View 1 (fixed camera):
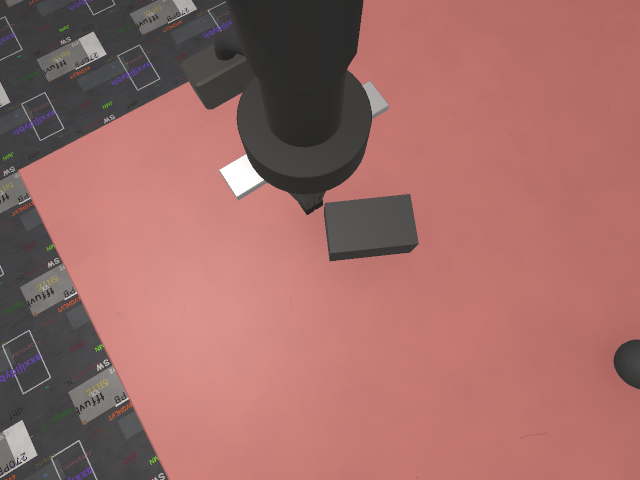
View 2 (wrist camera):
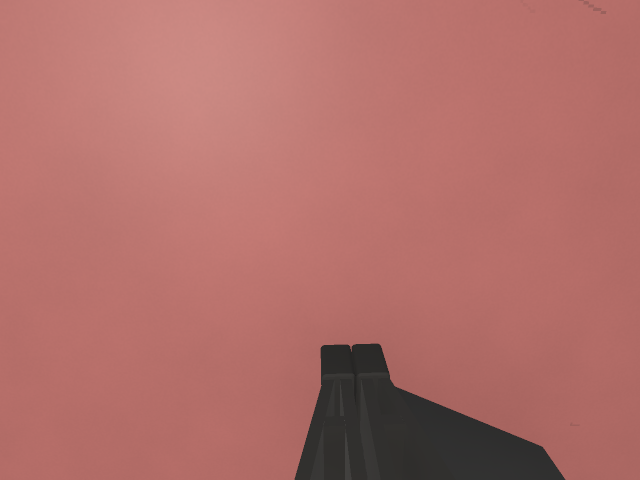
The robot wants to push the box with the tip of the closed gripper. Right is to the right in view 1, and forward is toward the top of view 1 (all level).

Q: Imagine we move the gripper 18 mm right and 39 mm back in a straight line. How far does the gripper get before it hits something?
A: About 4 mm
